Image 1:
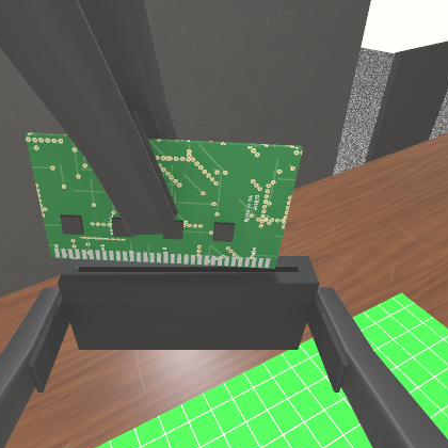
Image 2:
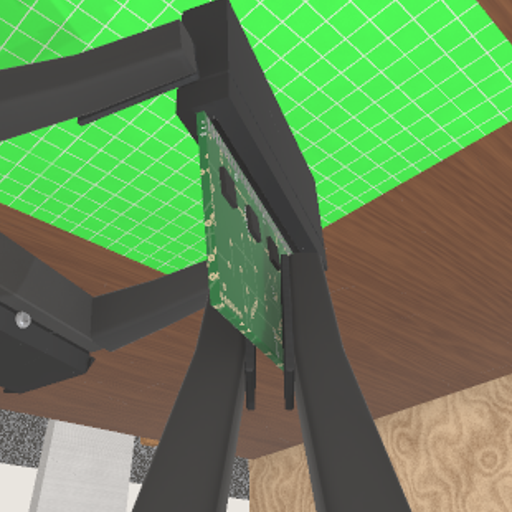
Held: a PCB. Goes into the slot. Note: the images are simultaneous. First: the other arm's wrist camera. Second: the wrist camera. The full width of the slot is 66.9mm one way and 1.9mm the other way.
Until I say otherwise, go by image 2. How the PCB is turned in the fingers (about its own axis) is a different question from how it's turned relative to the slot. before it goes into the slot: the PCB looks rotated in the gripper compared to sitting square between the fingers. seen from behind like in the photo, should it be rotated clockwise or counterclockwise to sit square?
clockwise
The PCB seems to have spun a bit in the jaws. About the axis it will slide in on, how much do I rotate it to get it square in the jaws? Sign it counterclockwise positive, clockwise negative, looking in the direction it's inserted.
-17.5°
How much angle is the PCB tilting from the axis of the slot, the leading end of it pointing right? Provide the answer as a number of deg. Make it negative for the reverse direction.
-4.4
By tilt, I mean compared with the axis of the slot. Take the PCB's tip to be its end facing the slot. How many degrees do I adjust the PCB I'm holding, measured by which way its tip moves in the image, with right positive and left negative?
4.4°
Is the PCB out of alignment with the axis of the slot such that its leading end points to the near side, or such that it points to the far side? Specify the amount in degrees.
Near side, 1.2°
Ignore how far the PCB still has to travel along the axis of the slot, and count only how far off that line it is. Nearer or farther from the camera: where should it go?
farther
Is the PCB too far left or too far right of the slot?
left
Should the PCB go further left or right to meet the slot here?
right
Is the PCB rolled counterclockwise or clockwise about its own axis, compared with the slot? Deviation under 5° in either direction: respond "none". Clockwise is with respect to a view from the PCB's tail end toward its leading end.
none
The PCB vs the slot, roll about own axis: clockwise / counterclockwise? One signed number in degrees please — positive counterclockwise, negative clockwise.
-1.4
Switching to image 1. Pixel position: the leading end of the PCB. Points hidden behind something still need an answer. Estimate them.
(163, 262)
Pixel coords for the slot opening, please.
(188, 269)
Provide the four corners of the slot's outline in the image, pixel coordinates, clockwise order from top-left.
(82, 266), (294, 266), (295, 271), (81, 271)
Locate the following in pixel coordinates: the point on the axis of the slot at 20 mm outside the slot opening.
(188, 216)
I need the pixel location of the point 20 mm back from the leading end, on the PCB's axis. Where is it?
(163, 204)
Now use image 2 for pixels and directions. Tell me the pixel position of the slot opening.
(267, 207)
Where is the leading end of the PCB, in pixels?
(257, 201)
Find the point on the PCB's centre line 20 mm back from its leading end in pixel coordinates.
(269, 279)
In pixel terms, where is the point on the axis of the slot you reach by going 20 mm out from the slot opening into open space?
(272, 281)
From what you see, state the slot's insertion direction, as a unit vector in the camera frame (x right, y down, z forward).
[-0.05, -0.77, 0.63]
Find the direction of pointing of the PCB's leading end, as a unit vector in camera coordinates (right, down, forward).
[-0.13, -0.78, 0.61]
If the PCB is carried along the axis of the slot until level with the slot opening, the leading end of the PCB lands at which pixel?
(256, 191)
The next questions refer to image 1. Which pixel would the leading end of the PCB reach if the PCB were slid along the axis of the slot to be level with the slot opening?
(164, 269)
